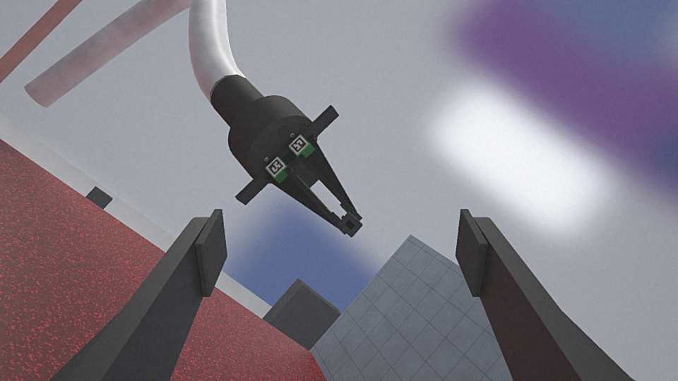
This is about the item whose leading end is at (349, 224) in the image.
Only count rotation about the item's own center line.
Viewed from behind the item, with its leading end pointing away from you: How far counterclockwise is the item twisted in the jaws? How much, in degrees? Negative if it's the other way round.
-5

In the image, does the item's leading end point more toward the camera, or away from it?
toward

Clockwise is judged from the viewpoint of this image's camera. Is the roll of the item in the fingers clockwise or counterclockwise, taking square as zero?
counterclockwise

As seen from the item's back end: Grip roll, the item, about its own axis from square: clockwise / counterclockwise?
clockwise
